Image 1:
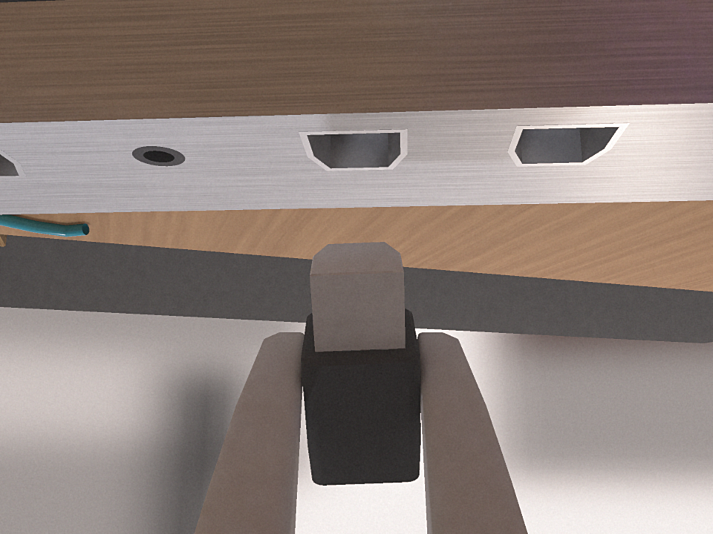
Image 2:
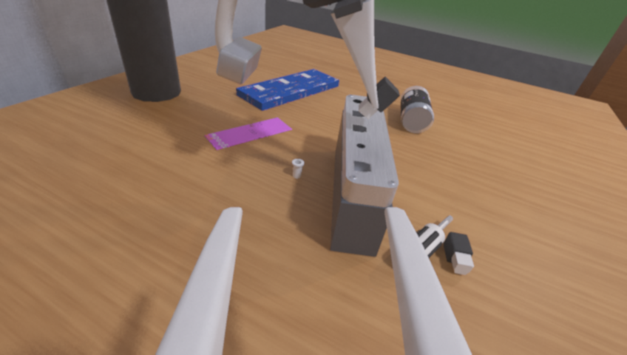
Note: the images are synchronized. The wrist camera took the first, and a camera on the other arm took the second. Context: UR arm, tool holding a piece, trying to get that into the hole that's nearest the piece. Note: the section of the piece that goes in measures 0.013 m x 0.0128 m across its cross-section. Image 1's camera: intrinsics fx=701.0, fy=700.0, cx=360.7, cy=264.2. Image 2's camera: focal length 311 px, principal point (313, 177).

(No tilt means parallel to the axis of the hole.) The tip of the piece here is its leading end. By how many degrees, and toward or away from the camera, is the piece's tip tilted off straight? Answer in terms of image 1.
35 degrees, toward the camera.
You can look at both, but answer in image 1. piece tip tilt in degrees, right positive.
-2
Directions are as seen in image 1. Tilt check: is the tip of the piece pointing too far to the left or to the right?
left
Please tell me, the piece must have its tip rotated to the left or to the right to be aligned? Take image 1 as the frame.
To the right.
